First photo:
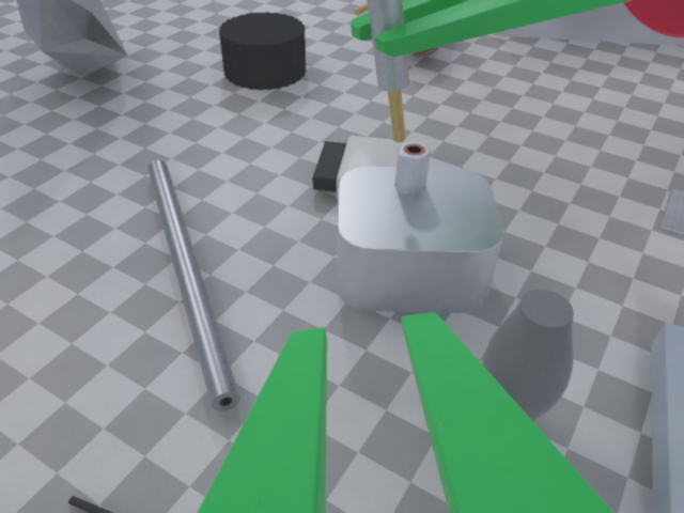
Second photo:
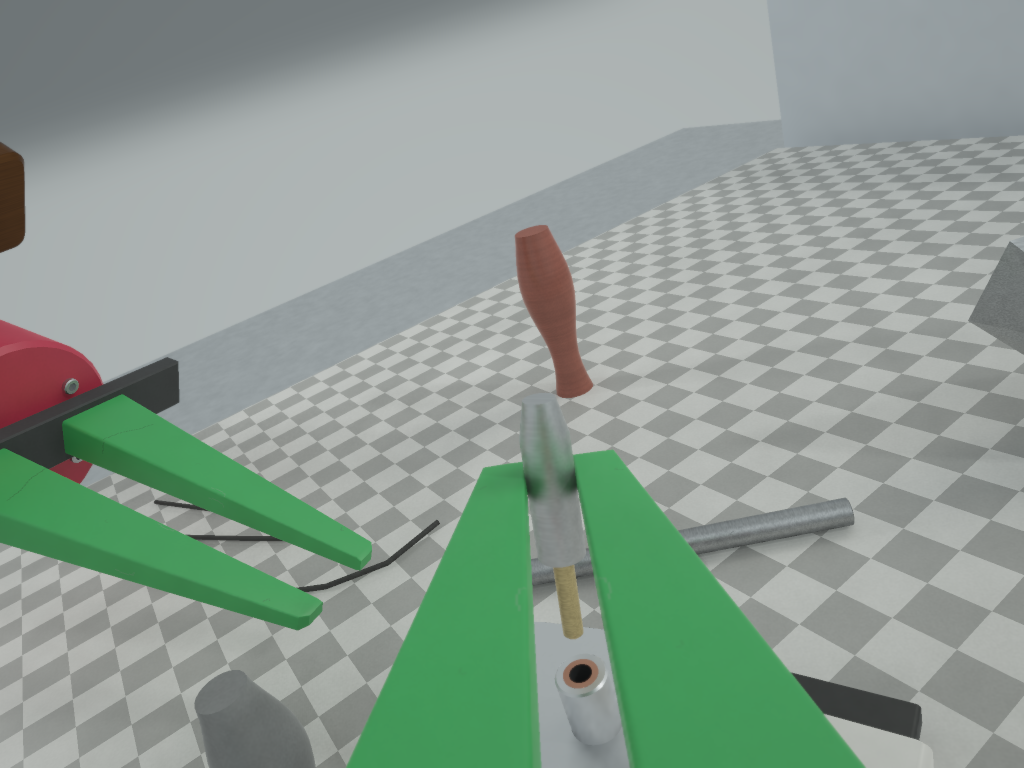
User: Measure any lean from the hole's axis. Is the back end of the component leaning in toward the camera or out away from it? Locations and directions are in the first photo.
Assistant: away
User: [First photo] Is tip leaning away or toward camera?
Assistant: toward
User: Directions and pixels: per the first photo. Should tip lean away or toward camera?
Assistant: away
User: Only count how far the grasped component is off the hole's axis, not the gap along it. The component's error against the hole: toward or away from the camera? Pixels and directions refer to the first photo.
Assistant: Toward
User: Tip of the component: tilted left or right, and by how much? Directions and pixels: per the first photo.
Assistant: Right by 10°
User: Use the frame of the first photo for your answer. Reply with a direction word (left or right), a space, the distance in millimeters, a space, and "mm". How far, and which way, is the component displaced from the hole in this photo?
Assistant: left 4.8 mm
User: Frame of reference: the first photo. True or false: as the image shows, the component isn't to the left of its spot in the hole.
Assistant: False
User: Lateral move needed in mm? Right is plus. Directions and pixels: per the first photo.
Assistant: 4.8 mm
